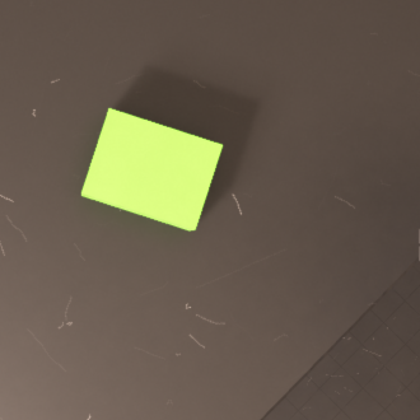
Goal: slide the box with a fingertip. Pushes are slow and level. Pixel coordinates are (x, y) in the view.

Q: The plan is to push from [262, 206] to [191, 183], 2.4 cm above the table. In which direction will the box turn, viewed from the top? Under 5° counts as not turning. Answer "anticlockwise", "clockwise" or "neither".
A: neither
